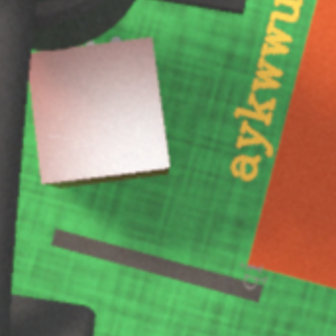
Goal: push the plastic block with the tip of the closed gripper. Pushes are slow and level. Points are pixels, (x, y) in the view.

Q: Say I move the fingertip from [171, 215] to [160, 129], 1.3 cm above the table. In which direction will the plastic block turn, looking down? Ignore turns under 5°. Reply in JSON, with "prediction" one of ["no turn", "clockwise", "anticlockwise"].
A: {"prediction": "anticlockwise"}
